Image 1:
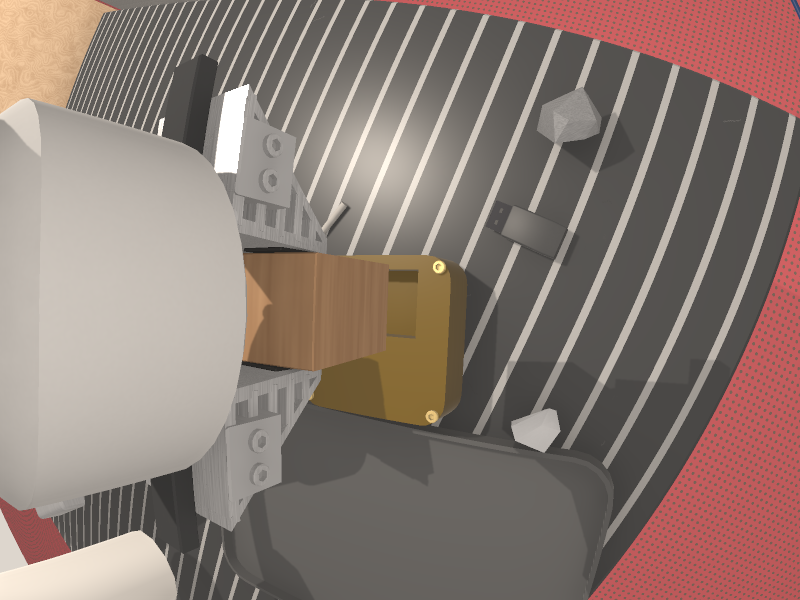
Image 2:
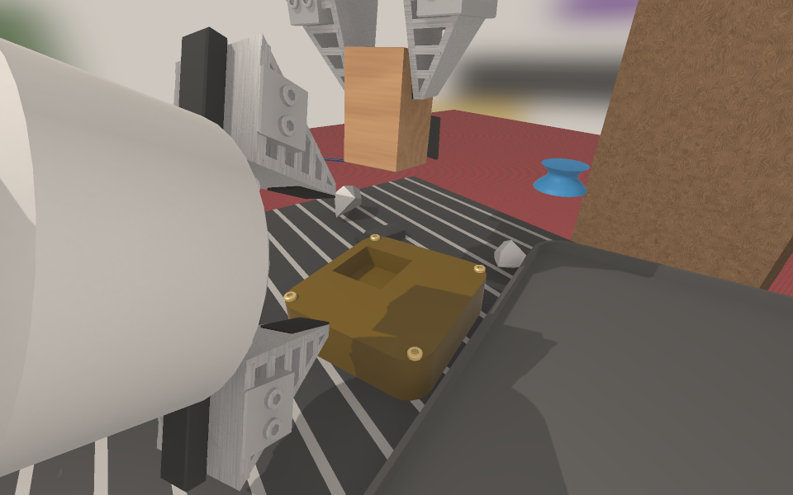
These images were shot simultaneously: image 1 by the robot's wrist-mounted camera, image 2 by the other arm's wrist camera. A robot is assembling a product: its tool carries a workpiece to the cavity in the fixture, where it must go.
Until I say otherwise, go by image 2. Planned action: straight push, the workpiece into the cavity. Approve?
No. Tilt the workpiece's rear end 4 degrees to the left and 5 degrees nearer to the camera, pivoting on its tip. Shift the workpiece 8 mm to the left and 11 mm nearer to the camera. Then guide it straight in.
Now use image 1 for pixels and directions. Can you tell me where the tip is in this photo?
(349, 305)
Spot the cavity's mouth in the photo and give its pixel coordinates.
(386, 302)
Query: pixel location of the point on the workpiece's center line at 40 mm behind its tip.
(286, 308)
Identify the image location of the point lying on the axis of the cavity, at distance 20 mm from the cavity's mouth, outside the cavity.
(364, 302)
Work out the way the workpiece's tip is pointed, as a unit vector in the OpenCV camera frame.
[0.34, -0.01, 0.94]
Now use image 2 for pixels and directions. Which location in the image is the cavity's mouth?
(373, 265)
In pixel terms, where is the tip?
(386, 162)
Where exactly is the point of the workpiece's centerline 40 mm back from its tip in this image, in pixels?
(391, 74)
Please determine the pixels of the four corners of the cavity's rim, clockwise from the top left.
(331, 270), (366, 246), (412, 260), (380, 289)
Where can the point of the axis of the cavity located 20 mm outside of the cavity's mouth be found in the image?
(371, 233)
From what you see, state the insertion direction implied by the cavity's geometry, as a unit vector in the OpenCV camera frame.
[0.01, 0.86, 0.50]
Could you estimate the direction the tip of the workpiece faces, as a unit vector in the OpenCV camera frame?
[-0.06, 0.90, 0.42]
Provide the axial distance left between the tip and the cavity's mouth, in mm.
54 mm
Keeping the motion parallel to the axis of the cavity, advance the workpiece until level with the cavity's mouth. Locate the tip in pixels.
(387, 254)
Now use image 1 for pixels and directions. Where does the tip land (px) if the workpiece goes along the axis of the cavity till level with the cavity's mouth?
(412, 305)
